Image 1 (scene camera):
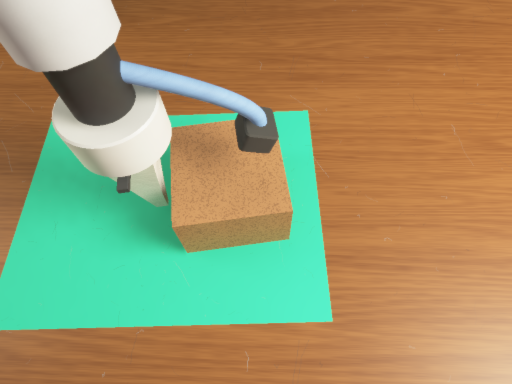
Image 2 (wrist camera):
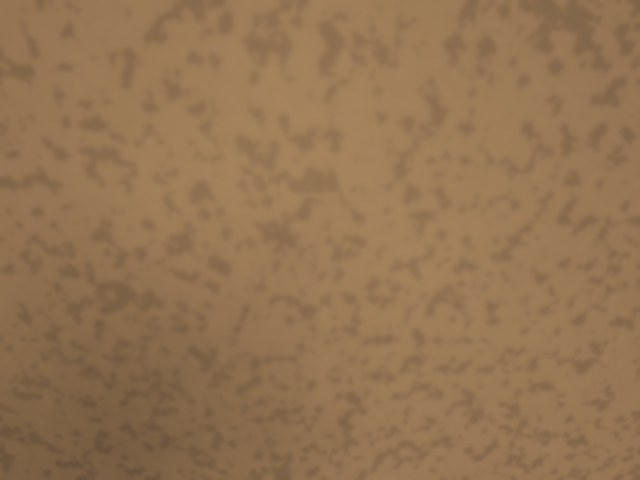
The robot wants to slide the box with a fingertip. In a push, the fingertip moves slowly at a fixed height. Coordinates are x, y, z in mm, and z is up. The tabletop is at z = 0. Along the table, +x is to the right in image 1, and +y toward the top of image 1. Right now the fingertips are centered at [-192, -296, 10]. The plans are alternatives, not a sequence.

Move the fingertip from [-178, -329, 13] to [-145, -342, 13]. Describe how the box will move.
It slides, and turns counterclockwise by about 20° (seen from above).

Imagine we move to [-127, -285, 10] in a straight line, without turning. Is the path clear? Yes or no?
No

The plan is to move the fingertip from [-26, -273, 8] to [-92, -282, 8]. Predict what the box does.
It slides along with almost no turn.

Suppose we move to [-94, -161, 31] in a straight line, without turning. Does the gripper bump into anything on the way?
Yes.

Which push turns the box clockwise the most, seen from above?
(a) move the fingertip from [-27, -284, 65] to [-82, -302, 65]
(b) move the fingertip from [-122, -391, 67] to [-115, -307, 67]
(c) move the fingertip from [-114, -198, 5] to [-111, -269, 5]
(a)

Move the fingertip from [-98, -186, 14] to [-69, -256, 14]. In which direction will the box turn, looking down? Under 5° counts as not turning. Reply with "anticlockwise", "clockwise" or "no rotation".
clockwise

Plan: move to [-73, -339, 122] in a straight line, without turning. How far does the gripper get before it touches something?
About 18 mm

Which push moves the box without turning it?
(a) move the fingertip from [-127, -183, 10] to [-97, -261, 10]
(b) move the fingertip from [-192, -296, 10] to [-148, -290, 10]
(b)

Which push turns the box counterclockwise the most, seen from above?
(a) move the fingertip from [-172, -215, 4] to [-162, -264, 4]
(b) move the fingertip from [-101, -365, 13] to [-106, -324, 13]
(a)

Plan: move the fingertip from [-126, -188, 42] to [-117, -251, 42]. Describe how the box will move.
It slides along with almost no turn.

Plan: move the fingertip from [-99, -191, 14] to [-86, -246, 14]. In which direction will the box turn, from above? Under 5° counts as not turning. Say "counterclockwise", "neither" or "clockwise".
clockwise

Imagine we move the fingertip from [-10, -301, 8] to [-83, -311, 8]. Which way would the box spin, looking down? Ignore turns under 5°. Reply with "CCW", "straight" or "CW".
CW

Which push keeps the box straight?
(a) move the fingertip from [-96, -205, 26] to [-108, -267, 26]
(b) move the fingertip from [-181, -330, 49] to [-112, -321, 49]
(a)
